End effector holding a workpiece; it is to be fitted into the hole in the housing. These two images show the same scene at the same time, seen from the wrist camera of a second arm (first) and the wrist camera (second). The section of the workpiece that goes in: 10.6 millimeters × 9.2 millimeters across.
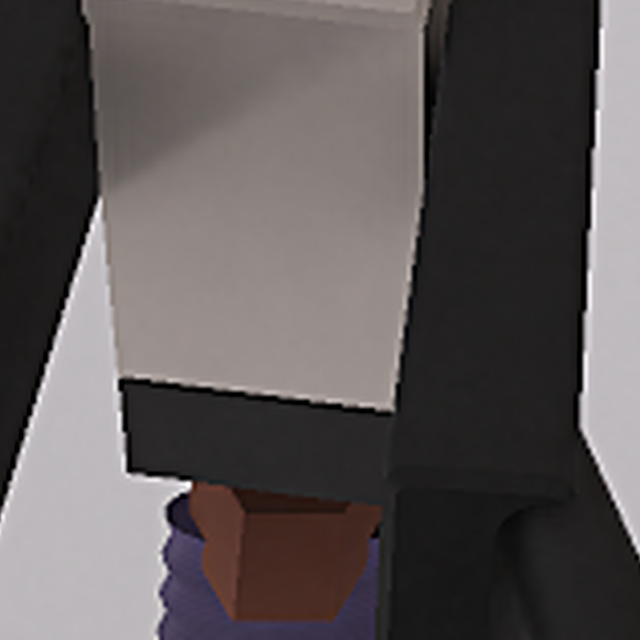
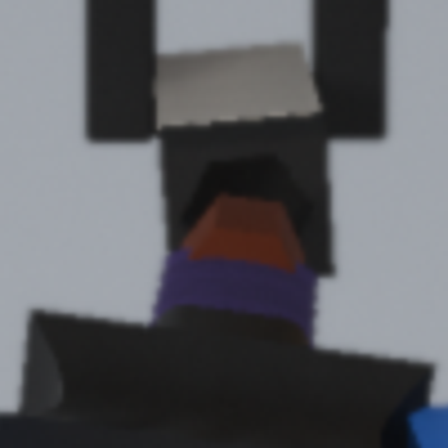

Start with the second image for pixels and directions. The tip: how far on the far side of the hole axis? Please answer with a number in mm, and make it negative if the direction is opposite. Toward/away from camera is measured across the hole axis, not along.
1
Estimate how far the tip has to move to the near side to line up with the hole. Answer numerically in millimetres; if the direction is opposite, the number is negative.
1
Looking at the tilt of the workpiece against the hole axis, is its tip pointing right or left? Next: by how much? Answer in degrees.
right, 5°
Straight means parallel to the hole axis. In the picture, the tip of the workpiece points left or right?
right
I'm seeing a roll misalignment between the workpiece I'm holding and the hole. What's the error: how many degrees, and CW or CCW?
11° CW
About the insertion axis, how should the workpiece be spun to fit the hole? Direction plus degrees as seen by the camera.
CCW 11°
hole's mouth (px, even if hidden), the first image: [301, 384]
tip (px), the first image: [295, 438]
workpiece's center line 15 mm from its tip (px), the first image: [278, 598]
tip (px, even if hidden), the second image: [244, 248]
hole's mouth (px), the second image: [248, 215]
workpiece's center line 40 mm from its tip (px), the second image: [219, 424]
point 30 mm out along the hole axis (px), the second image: [266, 331]
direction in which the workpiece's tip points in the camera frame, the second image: [0.12, -0.42, 0.90]
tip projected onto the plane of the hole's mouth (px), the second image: [241, 226]
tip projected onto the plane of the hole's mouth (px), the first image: [292, 366]
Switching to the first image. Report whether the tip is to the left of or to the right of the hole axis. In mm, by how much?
0 mm
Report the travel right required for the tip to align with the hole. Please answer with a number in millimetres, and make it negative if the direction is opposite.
0
